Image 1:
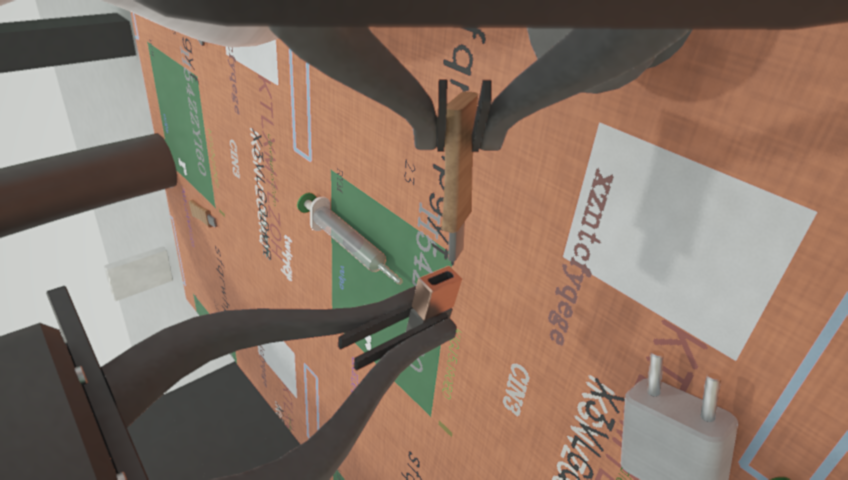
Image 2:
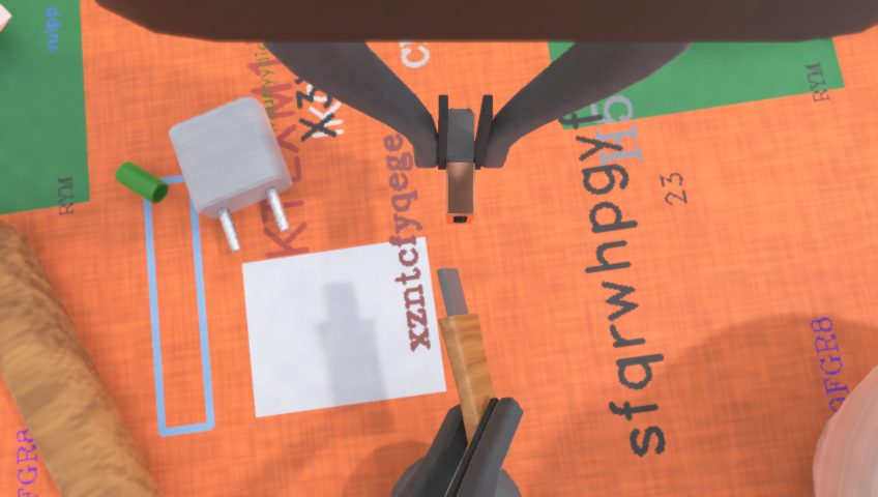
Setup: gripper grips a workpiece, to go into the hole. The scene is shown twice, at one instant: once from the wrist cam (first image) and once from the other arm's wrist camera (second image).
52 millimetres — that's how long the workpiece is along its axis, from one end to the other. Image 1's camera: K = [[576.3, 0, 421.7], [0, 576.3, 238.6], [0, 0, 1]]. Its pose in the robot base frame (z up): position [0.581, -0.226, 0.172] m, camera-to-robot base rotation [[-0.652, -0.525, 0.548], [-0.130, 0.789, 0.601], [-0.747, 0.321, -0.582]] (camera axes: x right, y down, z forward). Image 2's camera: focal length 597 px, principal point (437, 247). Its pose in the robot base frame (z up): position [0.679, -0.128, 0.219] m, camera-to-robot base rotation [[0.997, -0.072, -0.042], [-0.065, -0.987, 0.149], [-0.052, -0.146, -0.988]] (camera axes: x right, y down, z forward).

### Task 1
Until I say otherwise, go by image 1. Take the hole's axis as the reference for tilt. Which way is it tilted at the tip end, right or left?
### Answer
right

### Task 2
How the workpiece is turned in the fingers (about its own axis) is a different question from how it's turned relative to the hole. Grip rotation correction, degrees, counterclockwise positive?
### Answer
+21°

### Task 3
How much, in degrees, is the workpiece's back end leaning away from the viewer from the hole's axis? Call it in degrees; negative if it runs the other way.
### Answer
6

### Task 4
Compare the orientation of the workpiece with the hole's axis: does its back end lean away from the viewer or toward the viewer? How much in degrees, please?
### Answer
6 deg away

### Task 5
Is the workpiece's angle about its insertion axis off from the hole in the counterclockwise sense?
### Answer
Yes.

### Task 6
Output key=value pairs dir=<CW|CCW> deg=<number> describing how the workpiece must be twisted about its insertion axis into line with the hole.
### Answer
dir=CW deg=29

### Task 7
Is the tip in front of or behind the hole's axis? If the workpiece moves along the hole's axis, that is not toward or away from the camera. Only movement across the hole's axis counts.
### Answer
in front

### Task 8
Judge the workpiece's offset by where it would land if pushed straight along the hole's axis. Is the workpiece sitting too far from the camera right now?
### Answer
No

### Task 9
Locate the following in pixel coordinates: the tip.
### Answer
(456, 254)

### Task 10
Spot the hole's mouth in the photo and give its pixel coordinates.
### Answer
(440, 278)

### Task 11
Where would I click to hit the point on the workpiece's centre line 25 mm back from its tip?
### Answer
(458, 185)

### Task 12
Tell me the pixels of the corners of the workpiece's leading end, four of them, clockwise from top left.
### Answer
(456, 247), (463, 248), (455, 262), (447, 260)

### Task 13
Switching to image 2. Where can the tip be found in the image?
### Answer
(447, 269)

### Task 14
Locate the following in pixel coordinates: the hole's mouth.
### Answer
(460, 219)

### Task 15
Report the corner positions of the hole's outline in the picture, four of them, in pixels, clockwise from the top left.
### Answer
(453, 216), (467, 216), (465, 222), (452, 222)

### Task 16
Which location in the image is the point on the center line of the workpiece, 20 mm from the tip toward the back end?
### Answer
(464, 340)

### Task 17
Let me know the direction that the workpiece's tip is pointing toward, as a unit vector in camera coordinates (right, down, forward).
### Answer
[-0.23, -0.96, 0.18]

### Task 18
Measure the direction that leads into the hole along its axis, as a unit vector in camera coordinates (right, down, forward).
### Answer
[0.00, -0.99, 0.14]

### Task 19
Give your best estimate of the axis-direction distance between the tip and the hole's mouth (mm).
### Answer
13.9

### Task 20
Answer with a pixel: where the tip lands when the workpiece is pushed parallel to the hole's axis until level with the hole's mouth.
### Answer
(447, 219)

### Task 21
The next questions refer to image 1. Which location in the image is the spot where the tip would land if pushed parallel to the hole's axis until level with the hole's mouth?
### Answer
(447, 284)
